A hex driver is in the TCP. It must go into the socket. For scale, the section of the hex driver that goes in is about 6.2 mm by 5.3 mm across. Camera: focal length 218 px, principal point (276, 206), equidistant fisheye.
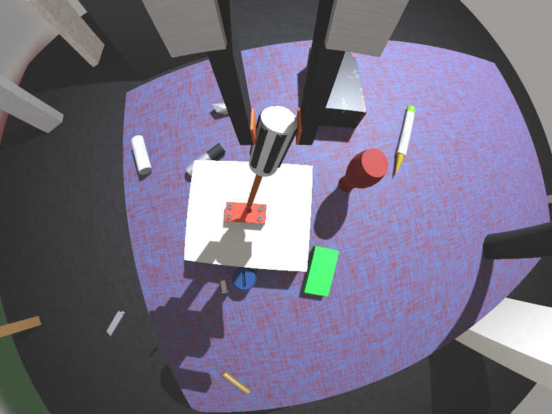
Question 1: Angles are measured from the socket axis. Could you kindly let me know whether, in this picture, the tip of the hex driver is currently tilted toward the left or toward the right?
The tip is tilted toward the left.
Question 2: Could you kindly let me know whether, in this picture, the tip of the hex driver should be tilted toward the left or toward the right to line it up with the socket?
The tip should be tilted toward the right.
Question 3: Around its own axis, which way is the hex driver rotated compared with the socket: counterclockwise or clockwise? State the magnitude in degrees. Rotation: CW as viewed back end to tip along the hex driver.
Can't tell exactly from this view: probably between 6° clockwise and 38° counterclockwise. I'd look again from closer, or from another side.
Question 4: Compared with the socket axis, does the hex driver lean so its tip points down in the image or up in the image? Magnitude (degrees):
Down, 16°
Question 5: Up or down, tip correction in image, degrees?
Up 16°
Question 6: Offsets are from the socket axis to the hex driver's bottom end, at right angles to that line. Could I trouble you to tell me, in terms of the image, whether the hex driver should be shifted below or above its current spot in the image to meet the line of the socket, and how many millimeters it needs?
Below, 6.0 mm
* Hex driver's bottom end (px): (249, 205)
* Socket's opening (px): (248, 210)
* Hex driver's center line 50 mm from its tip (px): (256, 184)
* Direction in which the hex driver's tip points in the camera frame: [-0.24, 0.38, 0.89]
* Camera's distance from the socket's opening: 25.0 cm
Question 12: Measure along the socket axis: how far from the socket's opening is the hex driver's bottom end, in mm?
Can't tell exactly from nearly end-on: probably 0 to 8 mm. A look from the side would settle it.
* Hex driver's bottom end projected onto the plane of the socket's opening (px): (249, 205)
